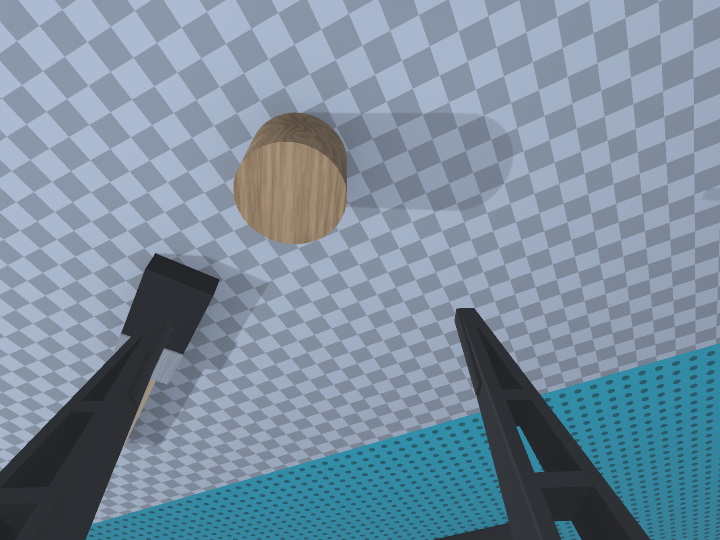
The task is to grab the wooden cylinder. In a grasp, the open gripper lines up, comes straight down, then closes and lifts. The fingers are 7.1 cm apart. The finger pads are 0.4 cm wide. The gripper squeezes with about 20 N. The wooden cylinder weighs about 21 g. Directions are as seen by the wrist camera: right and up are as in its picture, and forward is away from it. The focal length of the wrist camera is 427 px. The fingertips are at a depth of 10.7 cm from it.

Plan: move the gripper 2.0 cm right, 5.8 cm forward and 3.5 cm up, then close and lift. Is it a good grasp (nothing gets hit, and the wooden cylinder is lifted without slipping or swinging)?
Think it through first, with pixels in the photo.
Open fingertips: [290, 213] and [474, 208]
Their height above the table: 1.7 cm
Way in: a finger hits the wooden cylinder at [285, 236].
Answer: No.
